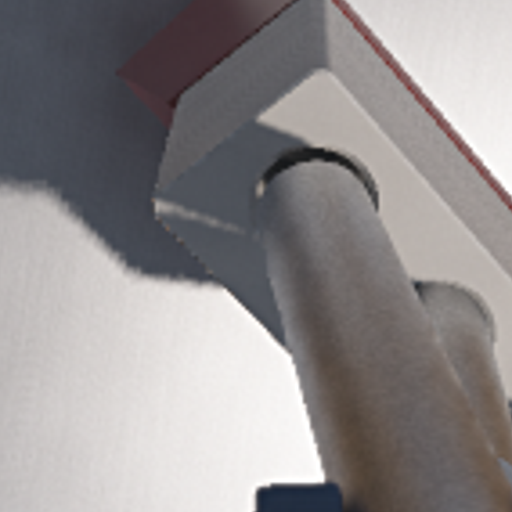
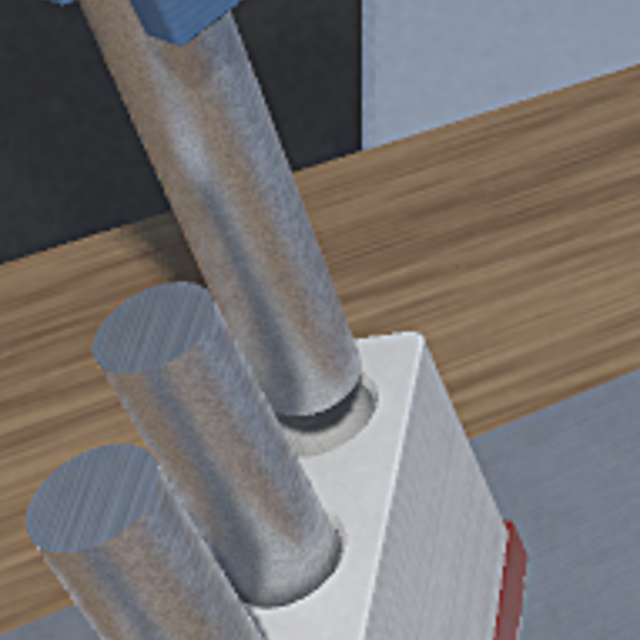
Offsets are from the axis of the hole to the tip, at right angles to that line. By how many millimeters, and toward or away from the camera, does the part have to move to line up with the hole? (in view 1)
1 mm away from the camera.
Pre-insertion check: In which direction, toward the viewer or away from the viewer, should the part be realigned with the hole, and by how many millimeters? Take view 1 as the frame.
Away from the viewer, 1 mm
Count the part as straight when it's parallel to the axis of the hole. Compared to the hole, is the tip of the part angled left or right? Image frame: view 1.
Left.
